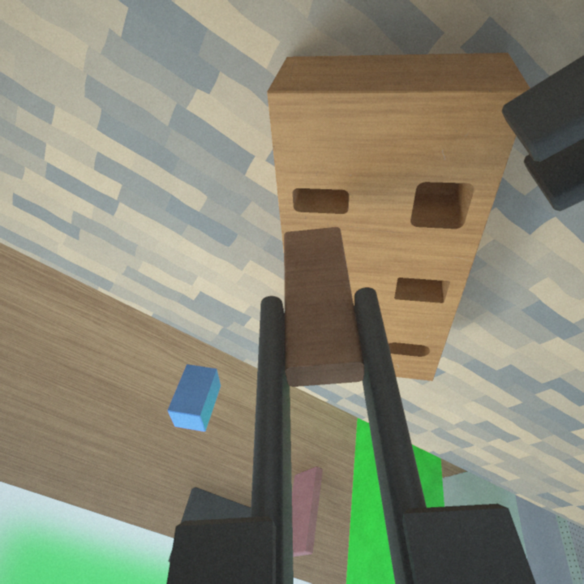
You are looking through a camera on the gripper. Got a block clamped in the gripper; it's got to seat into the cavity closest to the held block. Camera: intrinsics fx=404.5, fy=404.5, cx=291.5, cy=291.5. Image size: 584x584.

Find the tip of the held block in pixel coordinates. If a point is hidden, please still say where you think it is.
(312, 239)
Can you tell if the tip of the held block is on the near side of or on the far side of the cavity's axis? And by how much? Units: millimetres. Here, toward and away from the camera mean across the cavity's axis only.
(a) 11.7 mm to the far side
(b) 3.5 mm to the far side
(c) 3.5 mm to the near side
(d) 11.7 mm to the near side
b
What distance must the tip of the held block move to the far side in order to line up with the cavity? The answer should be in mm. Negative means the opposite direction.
-3.5
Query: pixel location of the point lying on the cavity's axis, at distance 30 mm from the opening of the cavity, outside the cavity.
(307, 257)
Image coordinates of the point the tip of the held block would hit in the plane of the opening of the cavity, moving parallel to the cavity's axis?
(319, 209)
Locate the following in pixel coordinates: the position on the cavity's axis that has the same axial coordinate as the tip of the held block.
(313, 231)
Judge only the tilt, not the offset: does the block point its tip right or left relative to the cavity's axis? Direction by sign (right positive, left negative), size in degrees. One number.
-11
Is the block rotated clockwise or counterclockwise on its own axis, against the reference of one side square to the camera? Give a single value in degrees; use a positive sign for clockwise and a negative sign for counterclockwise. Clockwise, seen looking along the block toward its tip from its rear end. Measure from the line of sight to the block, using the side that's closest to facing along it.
0
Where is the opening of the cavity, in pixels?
(320, 201)
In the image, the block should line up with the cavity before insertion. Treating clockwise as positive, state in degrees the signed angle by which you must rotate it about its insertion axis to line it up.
+2°
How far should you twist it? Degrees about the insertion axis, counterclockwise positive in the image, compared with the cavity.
-2
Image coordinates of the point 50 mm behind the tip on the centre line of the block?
(324, 370)
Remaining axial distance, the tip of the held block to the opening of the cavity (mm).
17.1 mm
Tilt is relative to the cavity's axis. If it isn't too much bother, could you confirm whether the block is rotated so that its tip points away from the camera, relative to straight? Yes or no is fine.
Yes
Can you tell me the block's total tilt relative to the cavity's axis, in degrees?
11 degrees
